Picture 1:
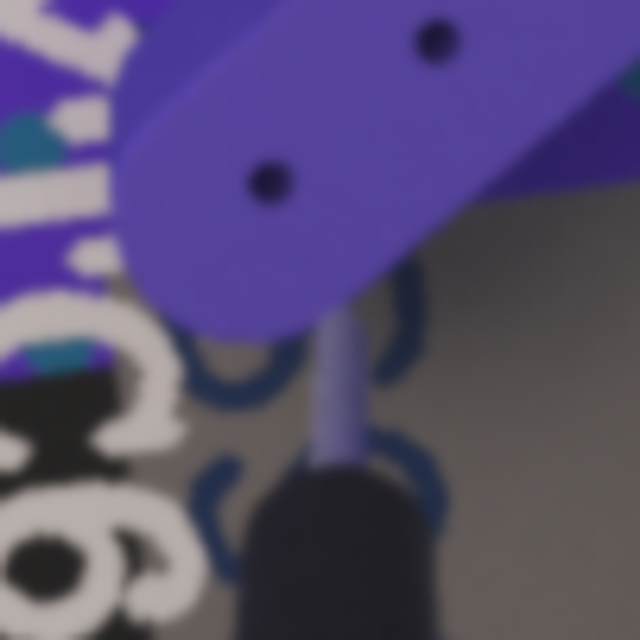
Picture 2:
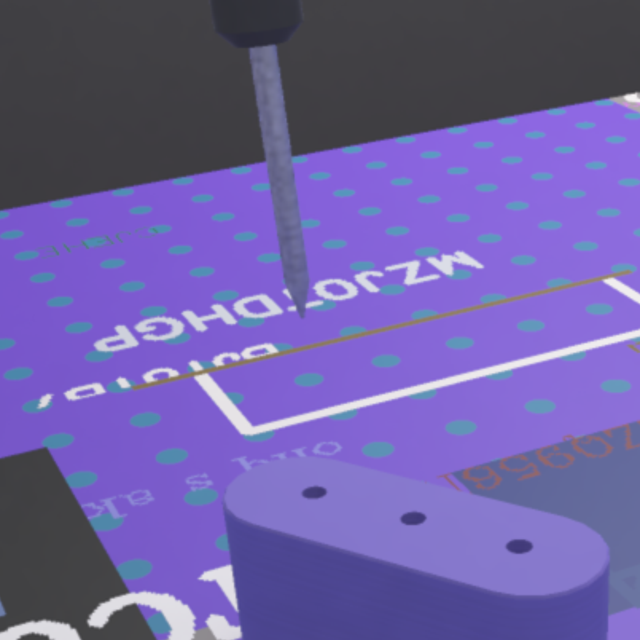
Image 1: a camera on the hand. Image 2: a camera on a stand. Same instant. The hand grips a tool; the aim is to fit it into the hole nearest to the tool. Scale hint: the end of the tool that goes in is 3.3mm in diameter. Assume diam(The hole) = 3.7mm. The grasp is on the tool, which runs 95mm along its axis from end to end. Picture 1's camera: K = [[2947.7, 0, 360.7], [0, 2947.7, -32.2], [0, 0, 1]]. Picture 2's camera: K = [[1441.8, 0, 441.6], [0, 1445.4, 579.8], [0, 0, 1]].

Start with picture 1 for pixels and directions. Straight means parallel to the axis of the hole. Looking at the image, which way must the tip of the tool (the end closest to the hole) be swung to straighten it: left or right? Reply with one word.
left
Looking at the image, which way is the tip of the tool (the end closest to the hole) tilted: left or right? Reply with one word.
right
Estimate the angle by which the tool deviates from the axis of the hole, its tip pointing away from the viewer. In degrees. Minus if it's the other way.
0
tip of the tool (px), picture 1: [342, 307]
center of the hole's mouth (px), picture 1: [271, 183]
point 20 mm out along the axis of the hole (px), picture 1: [288, 269]
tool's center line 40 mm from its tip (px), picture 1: [337, 580]
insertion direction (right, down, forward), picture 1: [-0.09, -0.23, 0.97]
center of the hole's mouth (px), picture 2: [314, 492]
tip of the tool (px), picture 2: [302, 318]
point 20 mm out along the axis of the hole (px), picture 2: [301, 366]
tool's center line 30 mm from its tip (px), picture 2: [267, 83]
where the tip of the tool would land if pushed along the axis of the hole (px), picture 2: [320, 502]
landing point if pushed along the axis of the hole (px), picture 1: [311, 180]
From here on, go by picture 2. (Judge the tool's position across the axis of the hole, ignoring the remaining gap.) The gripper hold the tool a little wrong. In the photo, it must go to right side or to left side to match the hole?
Left side
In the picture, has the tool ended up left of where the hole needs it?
No
